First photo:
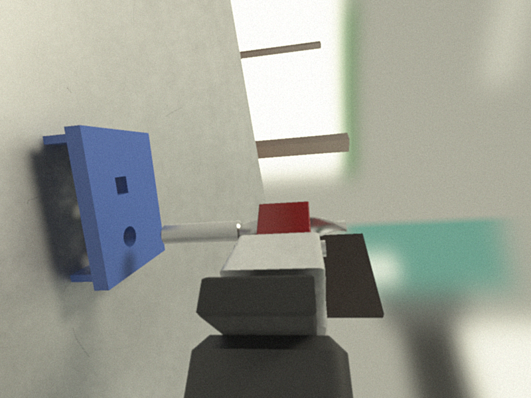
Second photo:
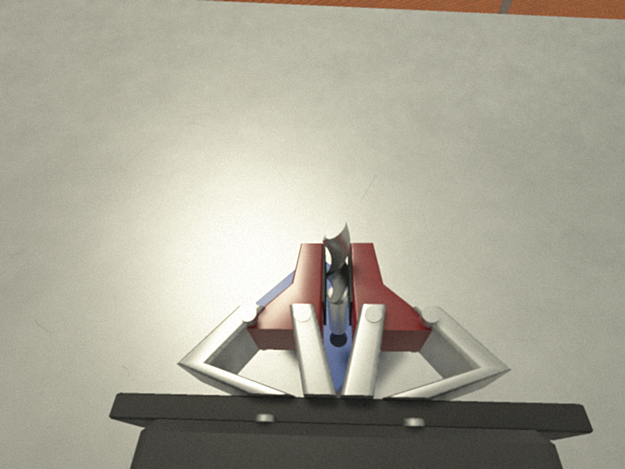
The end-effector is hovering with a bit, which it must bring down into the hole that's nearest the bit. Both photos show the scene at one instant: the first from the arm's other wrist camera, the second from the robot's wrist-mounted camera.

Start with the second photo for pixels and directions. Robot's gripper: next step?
It's lined up and straight, so guide it straight in.
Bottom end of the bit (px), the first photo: (164,234)
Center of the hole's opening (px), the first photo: (130,236)
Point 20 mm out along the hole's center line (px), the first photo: (174,234)
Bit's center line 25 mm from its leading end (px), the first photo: (221,231)
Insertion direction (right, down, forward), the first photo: [-0.99, 0.06, 0.14]
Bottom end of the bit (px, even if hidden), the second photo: (338,326)
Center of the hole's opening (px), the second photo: (338,338)
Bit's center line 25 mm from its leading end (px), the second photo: (337,303)
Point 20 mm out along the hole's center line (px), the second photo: (338,323)
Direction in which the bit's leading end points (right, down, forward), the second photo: [0.07, 0.59, 0.80]
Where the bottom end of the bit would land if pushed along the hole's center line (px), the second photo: (338,338)
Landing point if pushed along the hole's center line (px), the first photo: (130,236)
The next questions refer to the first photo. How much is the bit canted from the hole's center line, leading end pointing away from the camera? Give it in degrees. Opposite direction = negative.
0
